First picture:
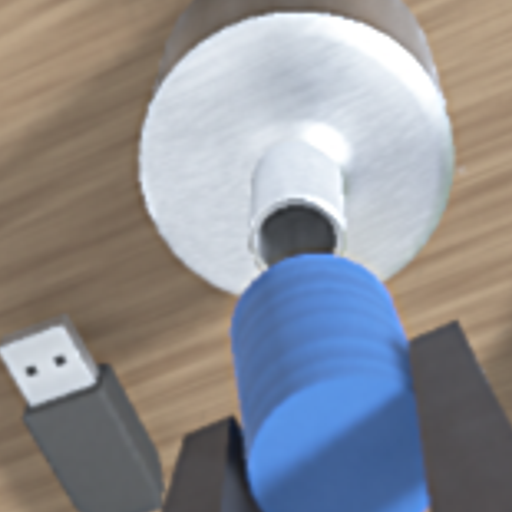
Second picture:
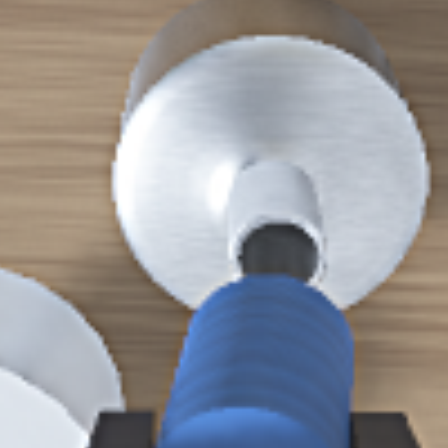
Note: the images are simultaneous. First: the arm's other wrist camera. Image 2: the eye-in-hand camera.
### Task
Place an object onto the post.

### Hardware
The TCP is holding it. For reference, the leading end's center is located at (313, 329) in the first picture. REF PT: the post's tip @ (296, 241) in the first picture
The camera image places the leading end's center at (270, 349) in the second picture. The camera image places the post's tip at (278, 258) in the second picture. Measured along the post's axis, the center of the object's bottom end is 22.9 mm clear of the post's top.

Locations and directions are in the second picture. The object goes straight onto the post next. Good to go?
No. Swing the object's rear end 7 deg right, pivoting on its leading end. Move the object 1.9 mm right. Then guide it straight on.
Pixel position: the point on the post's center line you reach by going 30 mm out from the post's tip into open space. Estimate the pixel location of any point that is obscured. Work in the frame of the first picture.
(296, 370)
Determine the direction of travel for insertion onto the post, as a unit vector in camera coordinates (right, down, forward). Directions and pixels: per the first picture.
[0.02, -0.51, 0.86]
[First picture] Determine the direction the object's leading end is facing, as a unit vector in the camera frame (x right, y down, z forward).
[-0.08, -0.47, 0.88]
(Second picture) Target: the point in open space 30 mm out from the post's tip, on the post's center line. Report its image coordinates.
(292, 384)
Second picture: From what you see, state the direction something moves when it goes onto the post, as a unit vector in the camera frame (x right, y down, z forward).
[0.02, -0.51, 0.86]
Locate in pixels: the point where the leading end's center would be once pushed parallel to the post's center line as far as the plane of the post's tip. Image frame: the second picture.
(263, 257)
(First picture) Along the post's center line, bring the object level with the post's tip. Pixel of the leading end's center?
(311, 236)
